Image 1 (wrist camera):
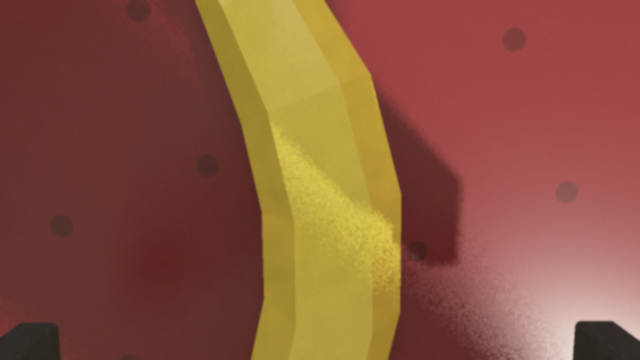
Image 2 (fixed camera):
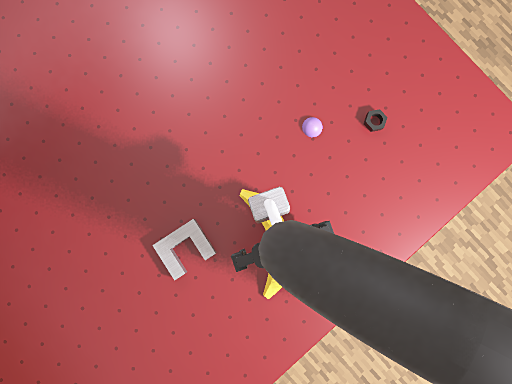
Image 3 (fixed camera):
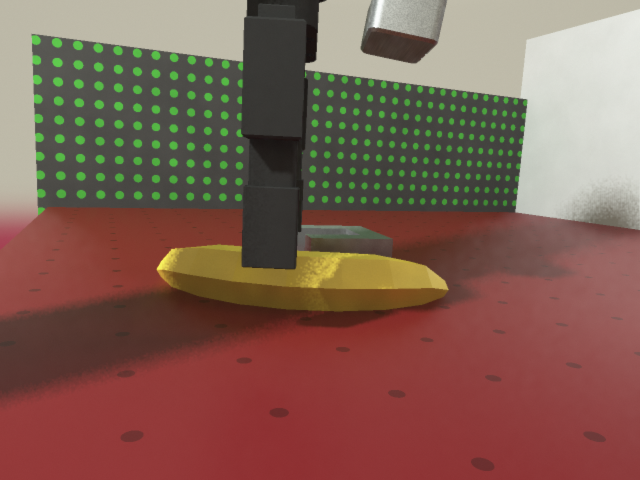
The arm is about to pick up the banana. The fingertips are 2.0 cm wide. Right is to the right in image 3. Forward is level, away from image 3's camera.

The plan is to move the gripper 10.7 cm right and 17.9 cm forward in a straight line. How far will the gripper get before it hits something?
All the way
